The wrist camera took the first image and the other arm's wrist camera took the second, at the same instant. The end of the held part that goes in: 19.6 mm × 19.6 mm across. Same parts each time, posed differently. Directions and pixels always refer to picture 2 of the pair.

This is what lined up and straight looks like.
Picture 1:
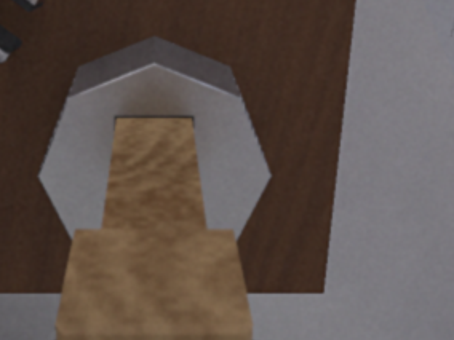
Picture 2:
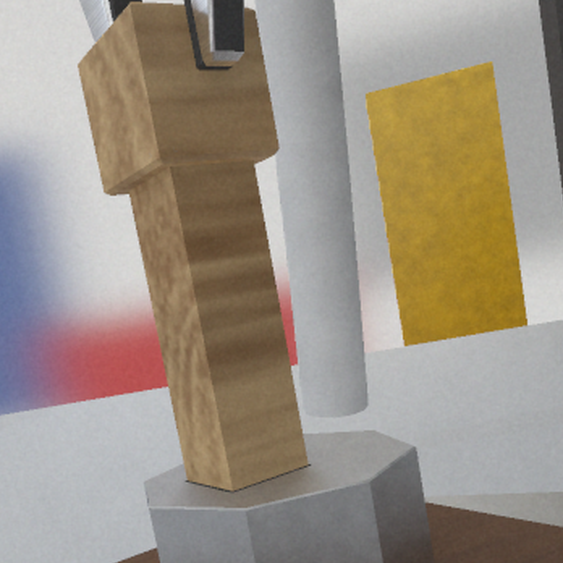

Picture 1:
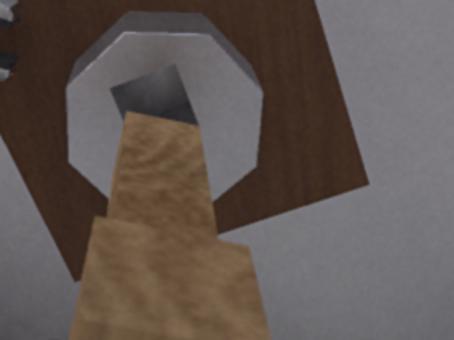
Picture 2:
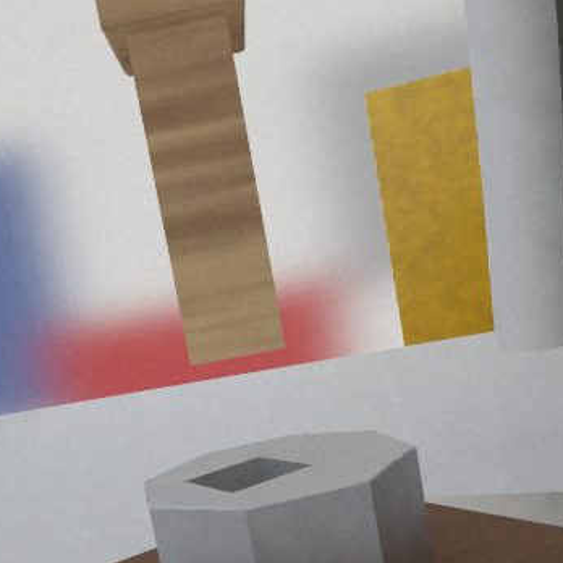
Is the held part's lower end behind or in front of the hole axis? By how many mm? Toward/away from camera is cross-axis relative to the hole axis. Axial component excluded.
Behind, 1 mm
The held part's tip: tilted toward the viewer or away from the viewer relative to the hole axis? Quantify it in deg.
0°
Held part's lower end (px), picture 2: (238, 353)
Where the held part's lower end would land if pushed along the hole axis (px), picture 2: (260, 470)
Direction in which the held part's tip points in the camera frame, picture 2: [0.19, 0.97, 0.13]
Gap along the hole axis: 26 mm

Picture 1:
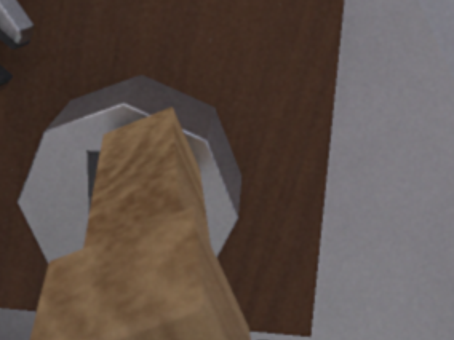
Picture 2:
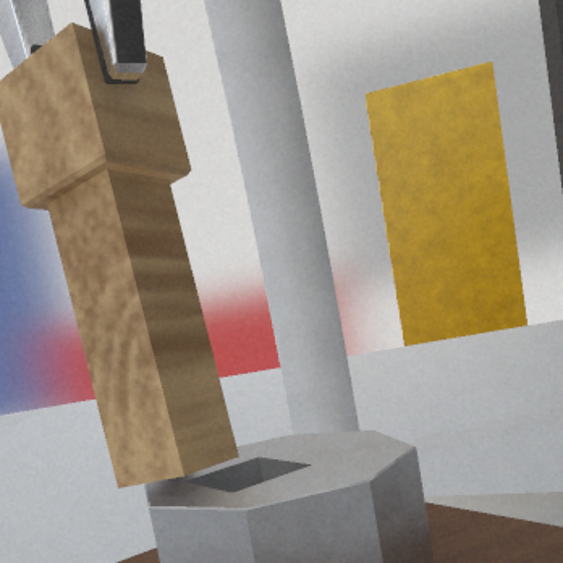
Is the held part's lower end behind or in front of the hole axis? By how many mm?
Behind, 2 mm
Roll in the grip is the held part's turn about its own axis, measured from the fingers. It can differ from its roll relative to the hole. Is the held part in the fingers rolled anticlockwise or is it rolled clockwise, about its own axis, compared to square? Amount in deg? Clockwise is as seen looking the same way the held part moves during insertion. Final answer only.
Anticlockwise, 23°
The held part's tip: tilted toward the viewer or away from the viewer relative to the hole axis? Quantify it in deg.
Toward, 8°
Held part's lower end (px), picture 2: (179, 472)
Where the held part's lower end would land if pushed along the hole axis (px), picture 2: (181, 484)
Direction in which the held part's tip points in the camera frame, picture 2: [0.24, 0.97, -0.01]
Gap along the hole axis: 3 mm

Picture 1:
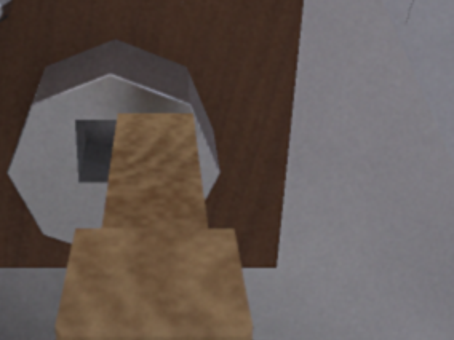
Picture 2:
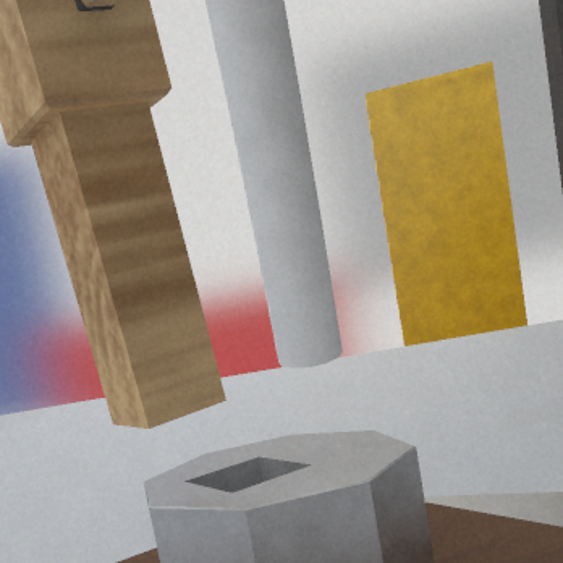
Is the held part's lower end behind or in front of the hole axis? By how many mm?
Behind, 6 mm
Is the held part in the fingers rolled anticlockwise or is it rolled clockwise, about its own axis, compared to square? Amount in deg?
0°
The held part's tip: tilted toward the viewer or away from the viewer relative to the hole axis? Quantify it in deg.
Away, 2°
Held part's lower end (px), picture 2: (168, 412)
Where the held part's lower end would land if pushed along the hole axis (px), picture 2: (182, 479)
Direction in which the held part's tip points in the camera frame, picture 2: [0.25, 0.95, 0.17]
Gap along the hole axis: 16 mm

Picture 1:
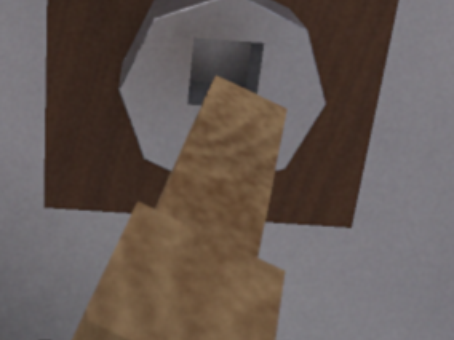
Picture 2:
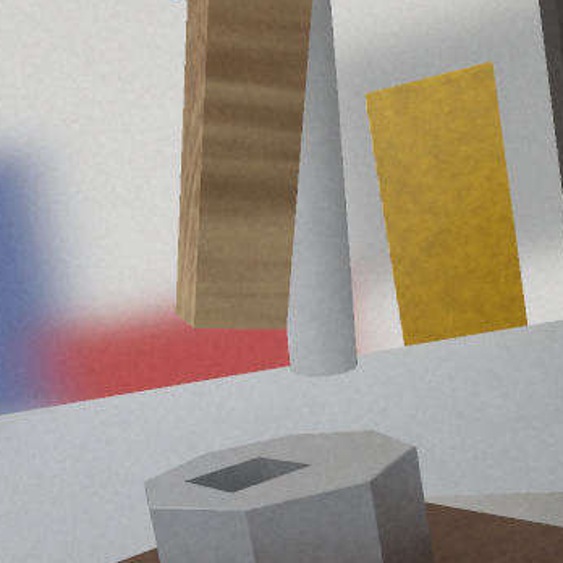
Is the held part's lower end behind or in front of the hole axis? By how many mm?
Behind, 1 mm
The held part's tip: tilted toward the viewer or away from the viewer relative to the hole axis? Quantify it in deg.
Away, 8°
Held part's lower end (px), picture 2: (228, 321)
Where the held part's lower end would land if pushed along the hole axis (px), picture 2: (256, 470)
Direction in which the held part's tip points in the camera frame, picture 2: [-0.05, 0.96, 0.26]
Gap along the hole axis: 34 mm
